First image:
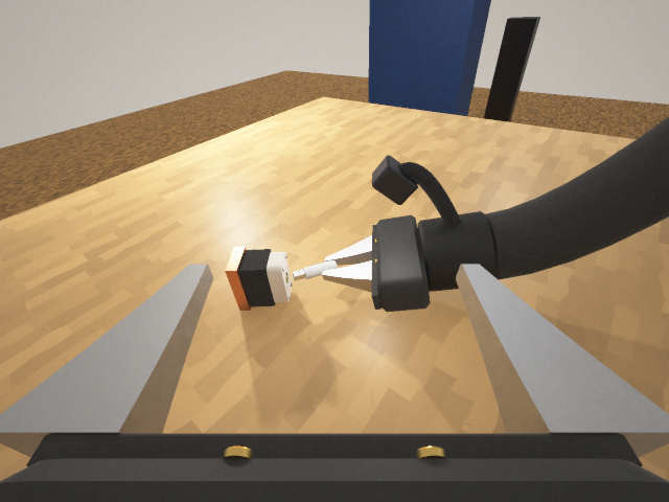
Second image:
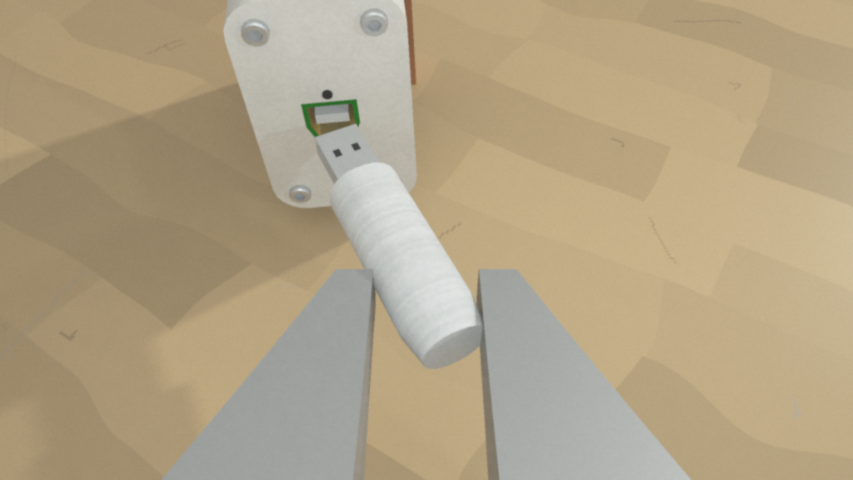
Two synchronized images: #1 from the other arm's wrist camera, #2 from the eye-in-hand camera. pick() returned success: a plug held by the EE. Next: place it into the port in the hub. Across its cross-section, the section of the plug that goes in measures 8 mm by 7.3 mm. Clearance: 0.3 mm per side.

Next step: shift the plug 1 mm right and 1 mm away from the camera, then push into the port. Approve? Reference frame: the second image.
No. That move goes the wrong way. Swing the plug's tail end 20.5° left, pivoting on its leading end. Shift the plug 1 mm left and 1 mm away from the camera. Then push it straight in.
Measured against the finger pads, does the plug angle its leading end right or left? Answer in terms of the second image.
Left
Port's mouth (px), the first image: (287, 278)
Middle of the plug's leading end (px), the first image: (293, 276)
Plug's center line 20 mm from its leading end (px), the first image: (311, 271)
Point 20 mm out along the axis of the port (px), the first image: (306, 277)
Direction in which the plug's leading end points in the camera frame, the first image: [-0.94, 0.25, -0.24]
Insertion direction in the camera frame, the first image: [-1.00, 0.04, 0.04]
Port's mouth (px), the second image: (332, 120)
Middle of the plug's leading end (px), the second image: (337, 144)
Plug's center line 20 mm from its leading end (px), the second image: (380, 219)
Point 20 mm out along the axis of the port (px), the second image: (334, 199)
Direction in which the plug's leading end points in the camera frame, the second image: [-0.44, -0.72, 0.54]
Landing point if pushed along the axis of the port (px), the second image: (336, 118)
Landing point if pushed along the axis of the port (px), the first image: (287, 277)
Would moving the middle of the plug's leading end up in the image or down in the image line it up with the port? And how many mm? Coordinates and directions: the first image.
Down, 1 mm
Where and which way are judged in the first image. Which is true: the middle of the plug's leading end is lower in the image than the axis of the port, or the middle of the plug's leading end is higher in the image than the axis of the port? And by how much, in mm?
Higher, 1 mm
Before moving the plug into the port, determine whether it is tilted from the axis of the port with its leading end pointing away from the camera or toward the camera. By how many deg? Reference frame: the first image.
Toward, 15.6°
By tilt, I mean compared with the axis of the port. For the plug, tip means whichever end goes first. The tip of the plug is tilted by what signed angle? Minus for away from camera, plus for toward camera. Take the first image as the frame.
+15.6°
